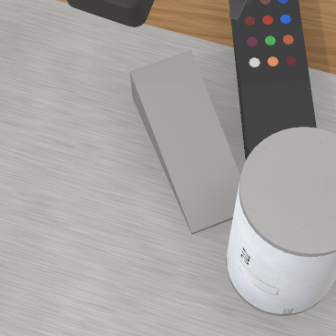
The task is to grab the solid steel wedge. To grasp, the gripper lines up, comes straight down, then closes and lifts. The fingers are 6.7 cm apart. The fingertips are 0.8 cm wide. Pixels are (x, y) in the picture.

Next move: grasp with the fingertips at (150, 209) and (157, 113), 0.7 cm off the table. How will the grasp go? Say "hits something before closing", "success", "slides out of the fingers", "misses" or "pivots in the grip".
hits something before closing
